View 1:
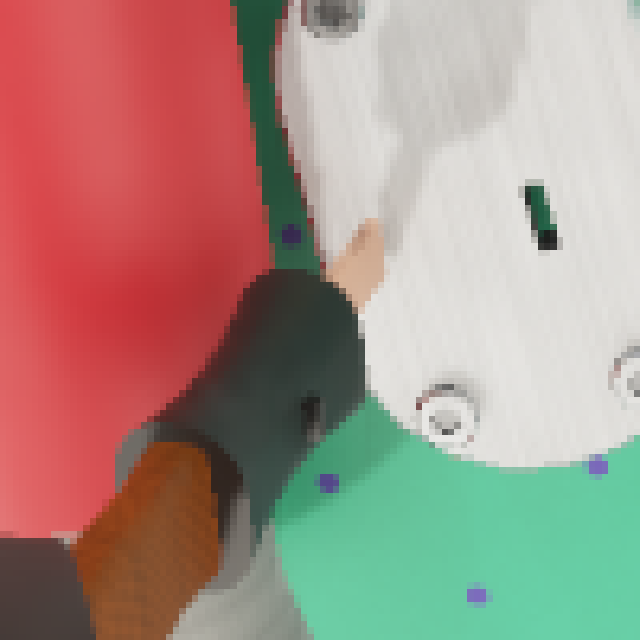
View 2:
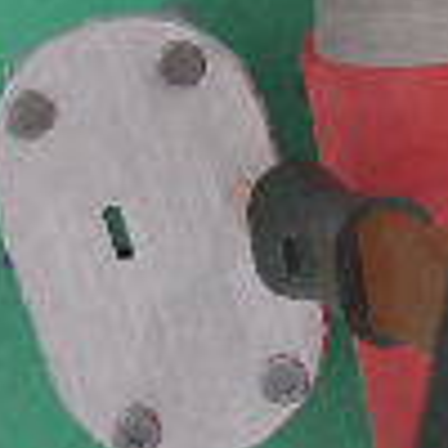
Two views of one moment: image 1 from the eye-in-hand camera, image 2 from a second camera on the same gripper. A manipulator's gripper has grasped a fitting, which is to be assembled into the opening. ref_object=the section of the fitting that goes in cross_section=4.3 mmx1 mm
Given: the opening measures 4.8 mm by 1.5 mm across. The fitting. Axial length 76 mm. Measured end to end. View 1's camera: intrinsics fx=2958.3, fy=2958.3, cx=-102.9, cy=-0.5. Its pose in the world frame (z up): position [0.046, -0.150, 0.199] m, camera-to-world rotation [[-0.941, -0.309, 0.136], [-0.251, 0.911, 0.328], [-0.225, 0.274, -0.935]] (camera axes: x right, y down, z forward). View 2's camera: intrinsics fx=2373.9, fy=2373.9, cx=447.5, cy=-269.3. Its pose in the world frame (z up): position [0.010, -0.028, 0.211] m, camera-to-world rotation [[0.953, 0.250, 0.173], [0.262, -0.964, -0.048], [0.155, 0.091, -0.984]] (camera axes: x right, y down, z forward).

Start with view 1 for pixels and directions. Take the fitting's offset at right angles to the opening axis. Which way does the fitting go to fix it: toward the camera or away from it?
Toward the camera, 3.3 mm.
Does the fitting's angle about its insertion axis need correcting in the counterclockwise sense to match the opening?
Yes.
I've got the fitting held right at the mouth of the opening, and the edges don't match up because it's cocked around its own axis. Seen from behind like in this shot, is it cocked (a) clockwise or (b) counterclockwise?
a
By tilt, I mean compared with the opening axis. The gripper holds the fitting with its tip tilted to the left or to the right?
The tip is tilted to the right.
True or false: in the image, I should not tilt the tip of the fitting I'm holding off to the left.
False
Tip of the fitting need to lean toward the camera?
No
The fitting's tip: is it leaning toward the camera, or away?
toward
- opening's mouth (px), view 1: x=540, y=216
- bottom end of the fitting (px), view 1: x=376, y=247
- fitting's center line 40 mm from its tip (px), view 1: x=140, y=567
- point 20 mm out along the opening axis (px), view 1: x=533, y=333
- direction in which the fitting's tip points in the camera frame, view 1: [0.45, -0.37, 0.81]
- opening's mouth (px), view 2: x=118, y=233
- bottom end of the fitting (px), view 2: x=242, y=203
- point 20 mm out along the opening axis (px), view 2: x=123, y=311
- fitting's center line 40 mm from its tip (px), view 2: x=423, y=286
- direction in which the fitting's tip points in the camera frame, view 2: [-0.39, 0.04, 0.92]
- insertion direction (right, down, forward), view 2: [-0.15, -0.09, 0.98]
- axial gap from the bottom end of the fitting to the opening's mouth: 1.2 mm
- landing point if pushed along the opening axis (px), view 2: x=241, y=198
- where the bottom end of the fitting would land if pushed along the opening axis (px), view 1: x=378, y=240
